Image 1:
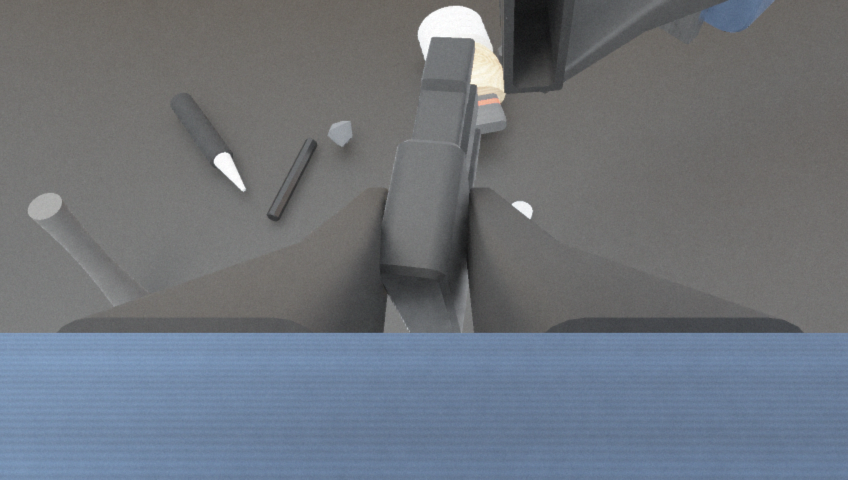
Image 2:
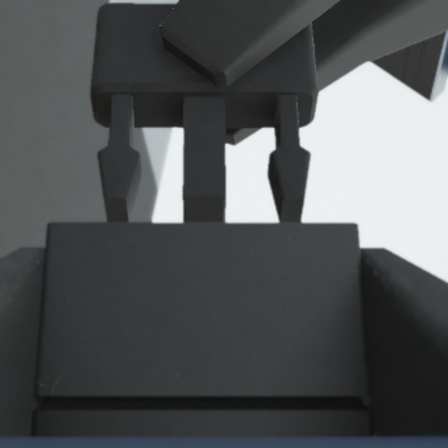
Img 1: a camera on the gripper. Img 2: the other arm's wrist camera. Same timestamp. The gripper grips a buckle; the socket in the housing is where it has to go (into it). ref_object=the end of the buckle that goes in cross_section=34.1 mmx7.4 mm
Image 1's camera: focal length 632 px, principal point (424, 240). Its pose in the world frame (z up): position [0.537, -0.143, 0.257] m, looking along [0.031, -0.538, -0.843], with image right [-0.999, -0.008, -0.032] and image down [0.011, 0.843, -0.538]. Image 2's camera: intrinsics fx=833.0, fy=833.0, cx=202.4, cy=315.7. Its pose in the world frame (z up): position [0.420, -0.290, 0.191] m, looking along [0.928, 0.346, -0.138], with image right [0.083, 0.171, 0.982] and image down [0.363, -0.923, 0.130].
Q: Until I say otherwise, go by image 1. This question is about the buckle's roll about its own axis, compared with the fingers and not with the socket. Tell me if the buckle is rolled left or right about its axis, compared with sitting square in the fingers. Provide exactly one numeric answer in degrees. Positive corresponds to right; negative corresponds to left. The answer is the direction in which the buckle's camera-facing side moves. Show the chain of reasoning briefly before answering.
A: Across its leading end, its midline runs from (439, 91) to (478, 93)
Square in the fingers, that would run from (438, 90) to (478, 95)
So it's rolled about 6° left
Answer: -6

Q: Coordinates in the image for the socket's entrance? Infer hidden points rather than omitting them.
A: (537, 31)

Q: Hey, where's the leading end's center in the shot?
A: (458, 92)

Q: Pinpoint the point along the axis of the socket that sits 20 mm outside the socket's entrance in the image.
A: (544, 119)

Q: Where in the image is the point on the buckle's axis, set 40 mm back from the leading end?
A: (425, 295)

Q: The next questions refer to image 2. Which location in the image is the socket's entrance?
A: (202, 244)

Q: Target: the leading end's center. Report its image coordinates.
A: (204, 212)

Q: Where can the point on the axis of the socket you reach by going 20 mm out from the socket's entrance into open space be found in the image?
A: (202, 117)

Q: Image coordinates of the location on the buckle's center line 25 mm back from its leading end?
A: (204, 95)

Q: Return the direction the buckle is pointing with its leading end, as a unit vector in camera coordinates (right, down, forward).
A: [0.00, 0.86, -0.50]

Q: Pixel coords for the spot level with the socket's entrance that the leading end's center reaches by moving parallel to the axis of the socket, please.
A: (204, 290)

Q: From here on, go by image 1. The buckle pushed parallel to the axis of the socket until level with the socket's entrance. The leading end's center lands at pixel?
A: (457, 36)
